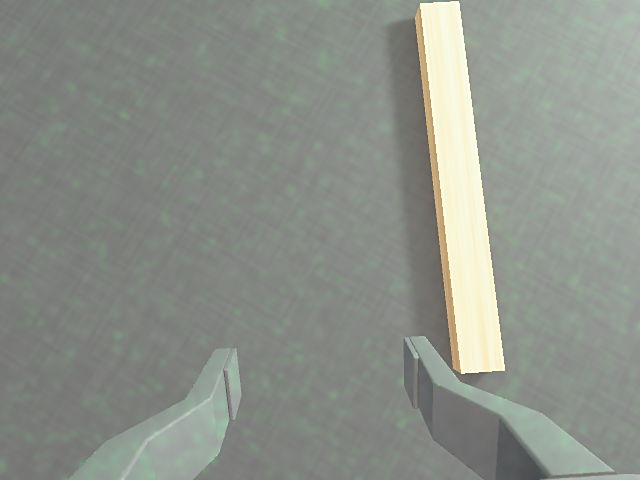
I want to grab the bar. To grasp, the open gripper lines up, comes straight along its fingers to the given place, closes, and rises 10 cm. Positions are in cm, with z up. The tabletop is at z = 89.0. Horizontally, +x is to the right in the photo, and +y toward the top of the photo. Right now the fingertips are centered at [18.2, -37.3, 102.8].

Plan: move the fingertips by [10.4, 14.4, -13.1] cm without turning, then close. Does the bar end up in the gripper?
Yes
